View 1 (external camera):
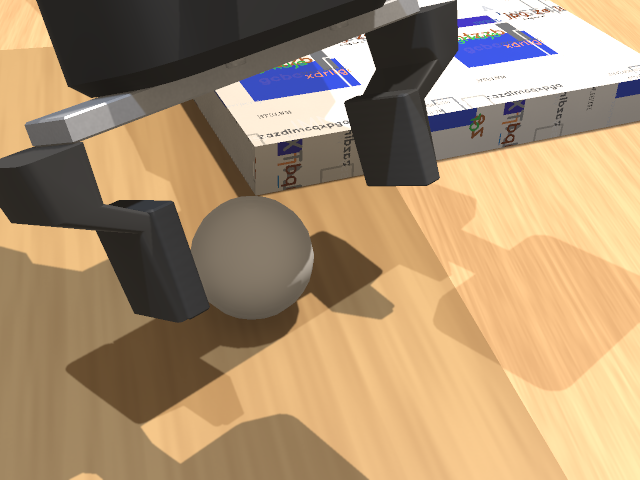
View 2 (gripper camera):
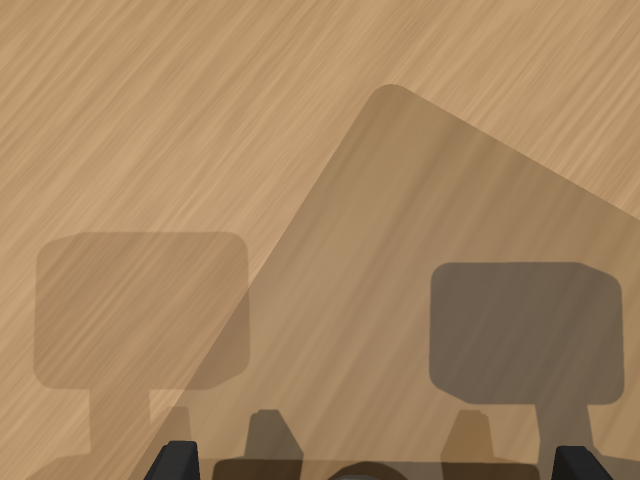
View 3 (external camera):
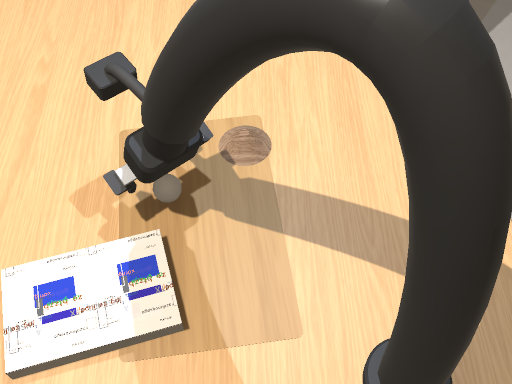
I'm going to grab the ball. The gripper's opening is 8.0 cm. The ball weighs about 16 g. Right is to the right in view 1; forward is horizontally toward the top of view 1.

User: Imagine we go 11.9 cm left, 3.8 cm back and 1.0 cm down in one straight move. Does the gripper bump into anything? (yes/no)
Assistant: yes
